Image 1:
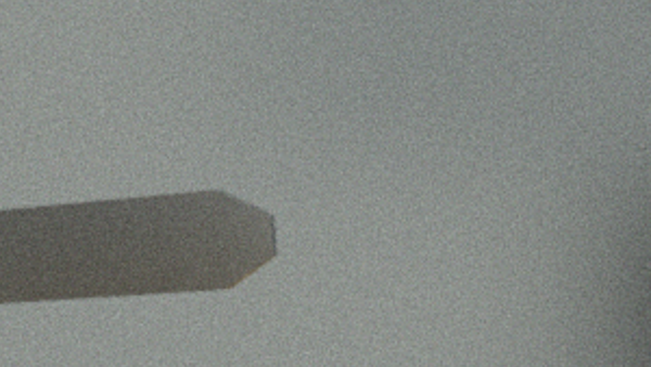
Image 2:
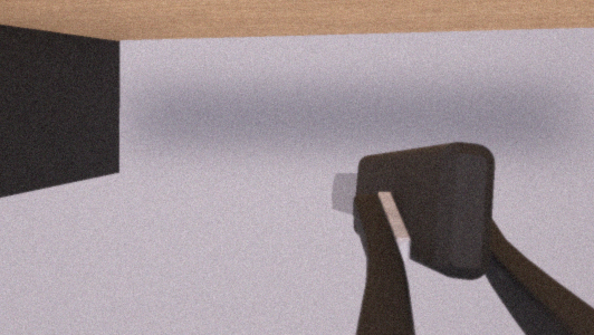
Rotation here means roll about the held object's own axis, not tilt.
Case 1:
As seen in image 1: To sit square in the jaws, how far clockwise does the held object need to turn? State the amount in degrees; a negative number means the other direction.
6
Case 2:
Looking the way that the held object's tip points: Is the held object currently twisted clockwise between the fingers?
yes
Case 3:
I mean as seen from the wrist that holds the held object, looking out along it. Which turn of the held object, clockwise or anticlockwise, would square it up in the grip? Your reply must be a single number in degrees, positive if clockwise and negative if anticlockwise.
-6
